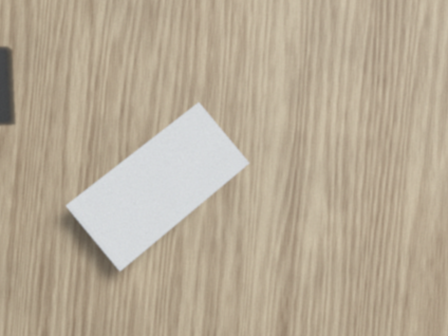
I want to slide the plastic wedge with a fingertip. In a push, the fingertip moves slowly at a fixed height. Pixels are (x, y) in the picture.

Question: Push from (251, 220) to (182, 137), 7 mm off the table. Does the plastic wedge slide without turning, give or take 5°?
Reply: No
